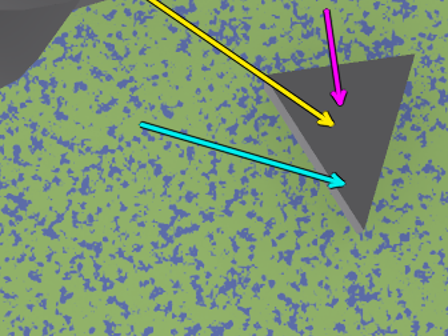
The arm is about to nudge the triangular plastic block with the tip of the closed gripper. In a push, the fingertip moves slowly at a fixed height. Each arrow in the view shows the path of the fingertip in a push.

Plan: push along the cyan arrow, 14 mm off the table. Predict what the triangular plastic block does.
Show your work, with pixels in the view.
The push goes from [141, 124] to [342, 183].
In the view, it goes mostly right.
The center of mass is at [344, 125].
The push's line passes below the center of mass.
Pushing right, below the center of mass, turns it counterclockwise.
Answer: It slides, and turns counterclockwise by about 25° (seen from above).
